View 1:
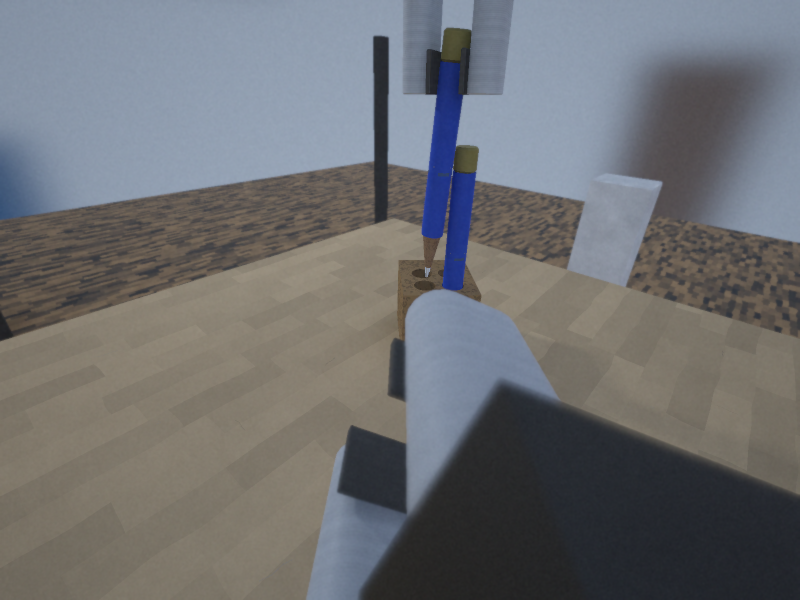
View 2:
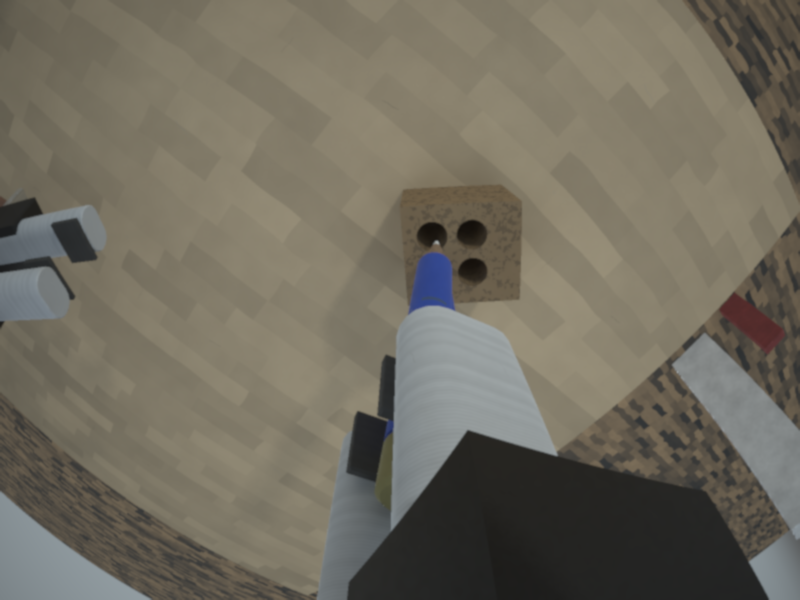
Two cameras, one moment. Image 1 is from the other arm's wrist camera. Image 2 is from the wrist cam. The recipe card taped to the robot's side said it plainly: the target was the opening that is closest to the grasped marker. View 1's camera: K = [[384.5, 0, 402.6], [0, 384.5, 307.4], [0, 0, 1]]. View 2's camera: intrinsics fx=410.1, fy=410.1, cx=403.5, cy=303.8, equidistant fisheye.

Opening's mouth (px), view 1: (424, 285)
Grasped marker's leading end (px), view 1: (426, 276)
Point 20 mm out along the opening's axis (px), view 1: (426, 255)
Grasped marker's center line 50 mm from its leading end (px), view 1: (436, 197)
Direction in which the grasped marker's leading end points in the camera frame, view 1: [-0.08, 0.82, 0.56]
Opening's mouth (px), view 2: (432, 236)
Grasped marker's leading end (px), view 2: (436, 242)
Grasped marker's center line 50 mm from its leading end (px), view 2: (432, 295)
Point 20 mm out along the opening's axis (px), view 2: (433, 251)
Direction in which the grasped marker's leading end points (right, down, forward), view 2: [0.10, -0.47, 0.88]
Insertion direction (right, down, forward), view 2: [0.03, -0.43, 0.90]
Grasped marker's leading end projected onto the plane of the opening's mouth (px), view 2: (436, 238)
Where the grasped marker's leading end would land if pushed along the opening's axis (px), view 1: (426, 284)
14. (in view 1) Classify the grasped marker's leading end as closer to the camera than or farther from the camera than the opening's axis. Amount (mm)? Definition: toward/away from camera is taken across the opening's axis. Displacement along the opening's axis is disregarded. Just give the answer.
Farther, 1.8 mm
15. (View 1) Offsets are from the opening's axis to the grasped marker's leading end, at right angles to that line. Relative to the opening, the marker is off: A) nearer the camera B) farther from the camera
B
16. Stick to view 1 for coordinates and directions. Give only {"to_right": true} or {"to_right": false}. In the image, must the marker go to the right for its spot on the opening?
{"to_right": false}
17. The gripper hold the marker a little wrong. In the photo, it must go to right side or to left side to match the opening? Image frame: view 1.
Left side
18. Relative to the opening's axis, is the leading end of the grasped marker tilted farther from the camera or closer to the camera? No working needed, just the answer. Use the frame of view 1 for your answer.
Farther
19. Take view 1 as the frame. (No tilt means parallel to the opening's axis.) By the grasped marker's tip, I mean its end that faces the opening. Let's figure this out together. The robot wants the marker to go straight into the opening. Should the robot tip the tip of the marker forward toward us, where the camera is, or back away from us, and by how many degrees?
Forward toward us, 4.0 degrees.
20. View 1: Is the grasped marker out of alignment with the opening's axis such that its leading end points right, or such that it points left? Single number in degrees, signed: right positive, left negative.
-3.1
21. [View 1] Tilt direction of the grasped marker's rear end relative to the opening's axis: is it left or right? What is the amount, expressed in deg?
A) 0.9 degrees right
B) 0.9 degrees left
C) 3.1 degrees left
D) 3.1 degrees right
D
